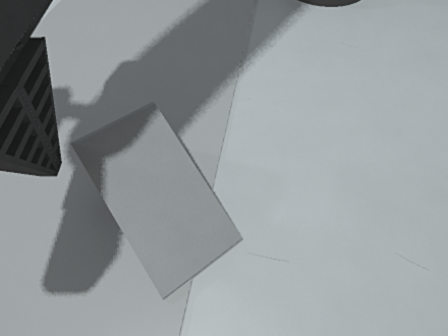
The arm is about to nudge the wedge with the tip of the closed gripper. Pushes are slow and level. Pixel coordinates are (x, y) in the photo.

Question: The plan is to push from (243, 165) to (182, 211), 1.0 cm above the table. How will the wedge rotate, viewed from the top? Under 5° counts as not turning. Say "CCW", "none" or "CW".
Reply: CW
